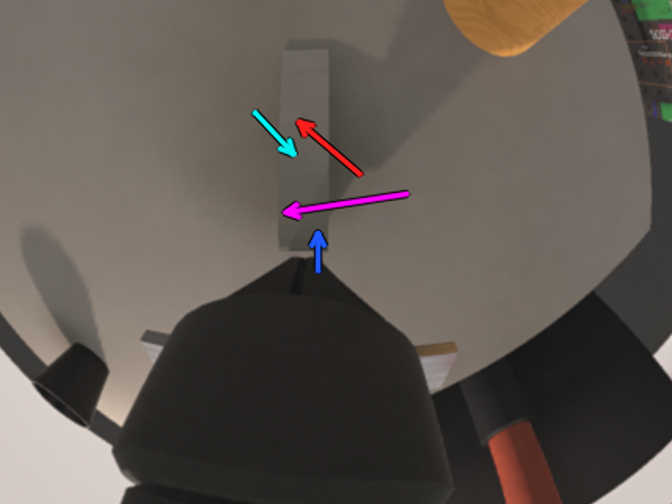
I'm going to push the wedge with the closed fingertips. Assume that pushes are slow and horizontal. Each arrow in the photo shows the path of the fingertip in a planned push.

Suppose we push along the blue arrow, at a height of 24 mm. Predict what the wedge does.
It slides along with almost no turn.
